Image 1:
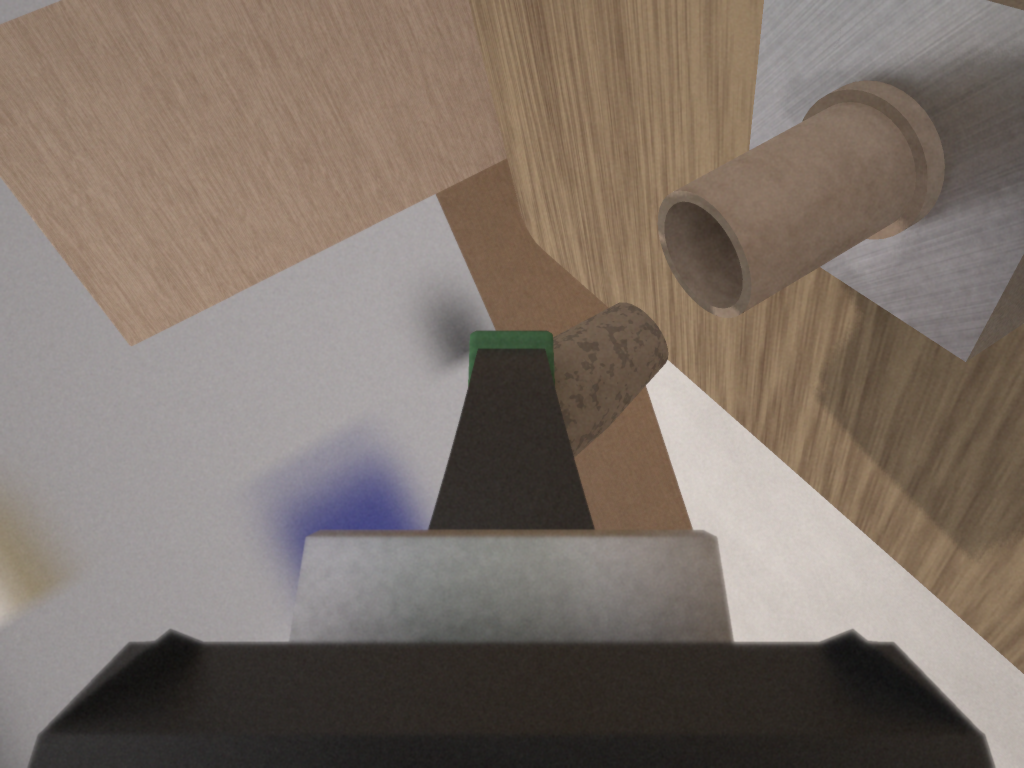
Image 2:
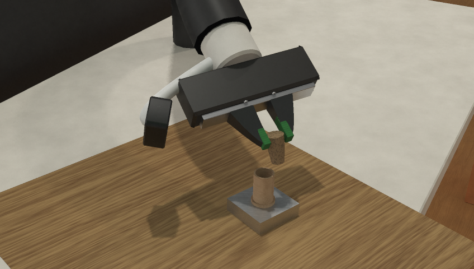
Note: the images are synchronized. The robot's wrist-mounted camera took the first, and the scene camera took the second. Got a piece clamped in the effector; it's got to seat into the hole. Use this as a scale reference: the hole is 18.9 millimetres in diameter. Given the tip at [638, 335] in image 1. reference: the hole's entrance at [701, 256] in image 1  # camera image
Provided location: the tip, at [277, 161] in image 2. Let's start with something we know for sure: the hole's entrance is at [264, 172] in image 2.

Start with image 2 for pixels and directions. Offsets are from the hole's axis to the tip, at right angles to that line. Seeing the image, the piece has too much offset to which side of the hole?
The right

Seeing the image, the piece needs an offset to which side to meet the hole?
The left

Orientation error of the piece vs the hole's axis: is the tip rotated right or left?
Right

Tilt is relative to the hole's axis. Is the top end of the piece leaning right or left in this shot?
Left.

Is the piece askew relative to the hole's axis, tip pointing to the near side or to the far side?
Near side

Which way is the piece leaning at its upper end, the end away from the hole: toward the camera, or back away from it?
Back away from it

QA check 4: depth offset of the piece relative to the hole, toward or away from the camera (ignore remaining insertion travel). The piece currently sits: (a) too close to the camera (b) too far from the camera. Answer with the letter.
b

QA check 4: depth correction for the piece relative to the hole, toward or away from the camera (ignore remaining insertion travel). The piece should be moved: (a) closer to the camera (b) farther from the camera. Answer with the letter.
a
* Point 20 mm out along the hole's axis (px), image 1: [599, 314]
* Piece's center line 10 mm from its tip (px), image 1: [598, 366]
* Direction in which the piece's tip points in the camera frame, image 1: [0.76, -0.56, 0.33]
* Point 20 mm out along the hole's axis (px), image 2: [264, 156]
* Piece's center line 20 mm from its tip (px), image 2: [275, 144]
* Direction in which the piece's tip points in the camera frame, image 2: [0.14, 0.91, 0.39]
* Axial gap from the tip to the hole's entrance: 10 mm
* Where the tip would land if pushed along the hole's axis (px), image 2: [277, 169]
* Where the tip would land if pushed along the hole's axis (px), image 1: [683, 309]
